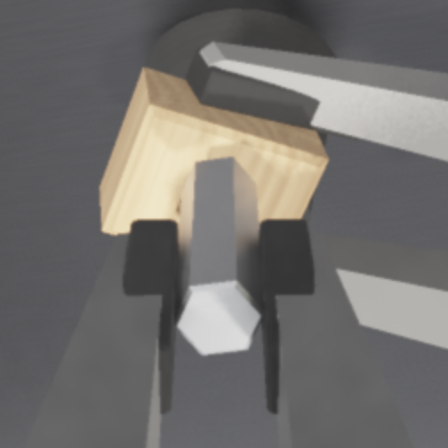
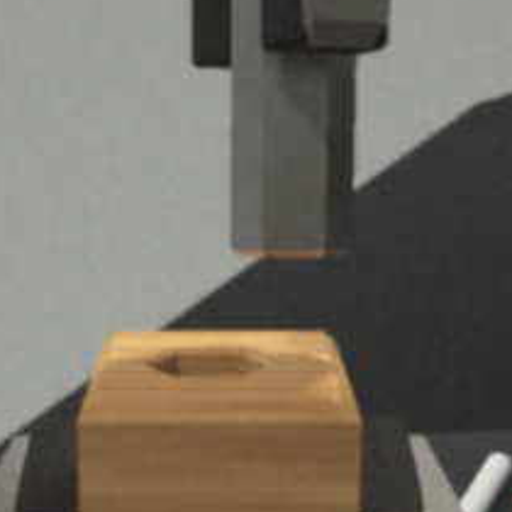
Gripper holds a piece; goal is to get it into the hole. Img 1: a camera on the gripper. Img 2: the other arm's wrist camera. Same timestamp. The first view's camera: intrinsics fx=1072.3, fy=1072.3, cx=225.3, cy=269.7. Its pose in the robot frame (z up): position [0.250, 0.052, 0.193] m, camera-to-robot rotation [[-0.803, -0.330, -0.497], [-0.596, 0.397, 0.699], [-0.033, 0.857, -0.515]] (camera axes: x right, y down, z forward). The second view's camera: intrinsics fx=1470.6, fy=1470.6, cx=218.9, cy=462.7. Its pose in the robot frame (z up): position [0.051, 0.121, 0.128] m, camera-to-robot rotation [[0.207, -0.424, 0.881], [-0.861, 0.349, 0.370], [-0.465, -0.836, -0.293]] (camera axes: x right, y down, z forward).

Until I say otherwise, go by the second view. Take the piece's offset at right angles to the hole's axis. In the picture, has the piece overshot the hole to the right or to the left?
It has overshot to the right.
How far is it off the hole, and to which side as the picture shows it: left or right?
7 mm to the right
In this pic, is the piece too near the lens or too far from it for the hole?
Too far
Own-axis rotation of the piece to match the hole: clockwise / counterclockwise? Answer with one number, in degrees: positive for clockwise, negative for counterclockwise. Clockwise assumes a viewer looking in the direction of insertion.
-1
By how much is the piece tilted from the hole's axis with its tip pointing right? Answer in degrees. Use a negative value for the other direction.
0
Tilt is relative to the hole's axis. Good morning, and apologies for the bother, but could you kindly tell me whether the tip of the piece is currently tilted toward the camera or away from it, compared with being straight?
Toward
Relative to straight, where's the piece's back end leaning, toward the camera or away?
It's leaning away from the camera.
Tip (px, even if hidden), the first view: (218, 186)
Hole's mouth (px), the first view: (211, 204)
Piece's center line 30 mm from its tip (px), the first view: (218, 291)
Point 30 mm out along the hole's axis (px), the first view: (236, 312)
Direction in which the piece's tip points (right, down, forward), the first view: [-0.01, -0.49, 0.87]
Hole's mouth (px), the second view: (207, 362)
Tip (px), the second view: (291, 255)
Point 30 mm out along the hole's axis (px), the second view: (206, 15)
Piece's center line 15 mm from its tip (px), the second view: (293, 84)
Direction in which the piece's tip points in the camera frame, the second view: [-0.01, 0.98, 0.18]
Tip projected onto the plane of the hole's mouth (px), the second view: (289, 355)
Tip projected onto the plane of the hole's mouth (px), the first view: (211, 158)
